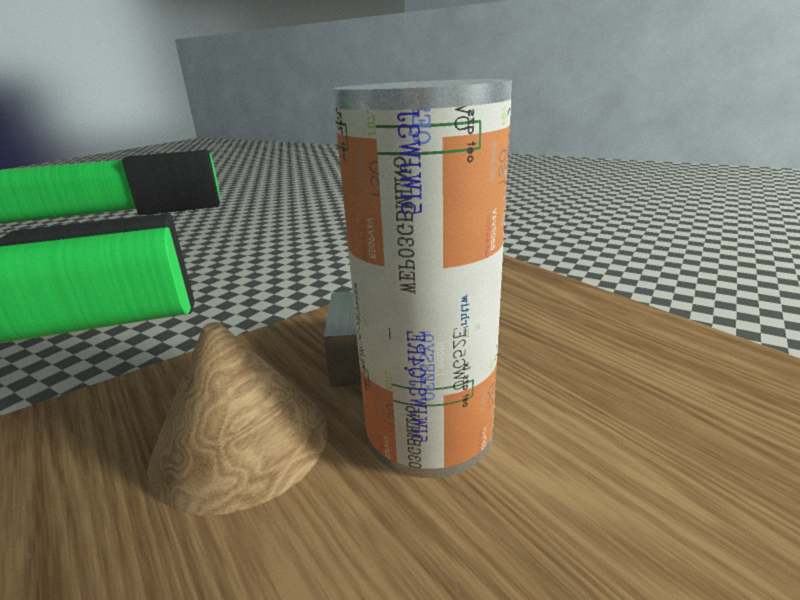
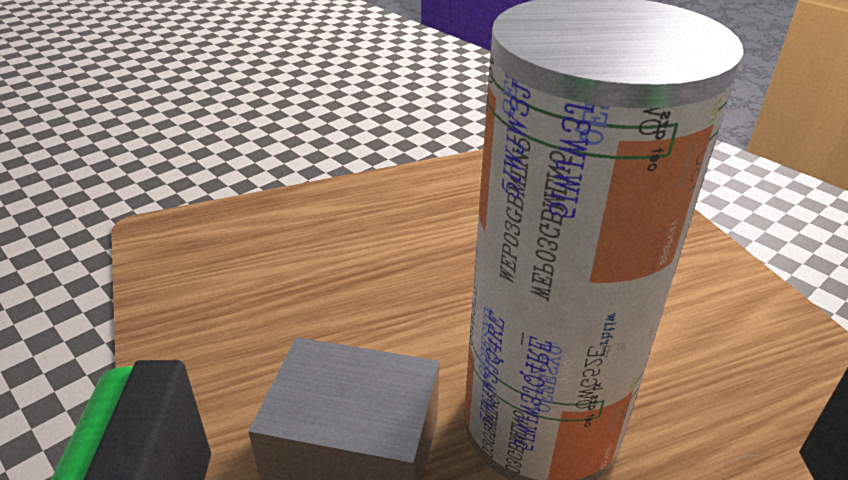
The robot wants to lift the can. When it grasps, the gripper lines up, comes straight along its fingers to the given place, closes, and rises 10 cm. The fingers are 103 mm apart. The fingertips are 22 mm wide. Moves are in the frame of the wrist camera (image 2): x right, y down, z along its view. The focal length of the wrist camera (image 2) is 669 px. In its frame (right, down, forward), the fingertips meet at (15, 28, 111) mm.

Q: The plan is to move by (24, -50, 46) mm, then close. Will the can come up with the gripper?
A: Yes

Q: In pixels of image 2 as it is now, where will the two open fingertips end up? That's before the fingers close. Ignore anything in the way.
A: (367, 142) and (804, 144)

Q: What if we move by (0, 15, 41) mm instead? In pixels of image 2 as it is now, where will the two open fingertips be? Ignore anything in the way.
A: (260, 429) and (714, 427)

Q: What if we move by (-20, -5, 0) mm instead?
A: (79, 380) and (703, 378)

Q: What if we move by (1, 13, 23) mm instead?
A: (241, 443) and (755, 441)

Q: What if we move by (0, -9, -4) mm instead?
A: (191, 358) and (835, 357)
